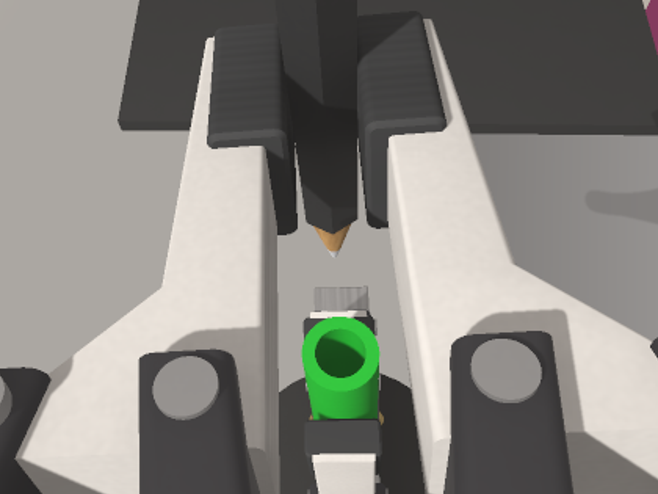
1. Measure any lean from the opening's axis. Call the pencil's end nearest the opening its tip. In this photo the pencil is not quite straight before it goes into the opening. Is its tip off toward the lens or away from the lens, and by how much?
Away from the lens, 5°
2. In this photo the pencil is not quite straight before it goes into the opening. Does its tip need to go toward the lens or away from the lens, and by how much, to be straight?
Toward the lens, 5°
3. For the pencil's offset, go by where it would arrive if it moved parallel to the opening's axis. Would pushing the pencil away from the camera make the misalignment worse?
Yes
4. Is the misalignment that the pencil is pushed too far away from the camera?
Yes
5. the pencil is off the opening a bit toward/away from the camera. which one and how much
away, 4.7 mm
